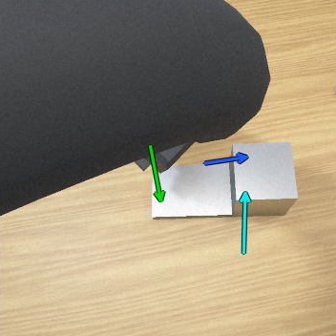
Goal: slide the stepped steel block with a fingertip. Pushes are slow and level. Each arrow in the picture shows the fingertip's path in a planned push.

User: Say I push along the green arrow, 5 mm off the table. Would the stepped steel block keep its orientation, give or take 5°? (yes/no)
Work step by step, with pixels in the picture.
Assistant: The push goes from [150, 146] to [160, 200].
In the picture, it goes mostly down.
The center of mass is at [245, 183]. Projected to the push's height, it's at [243, 189].
The push's line passes left of the center of mass.
Pushing down, left of the center of mass, turns it counterclockwise.
Answer: no
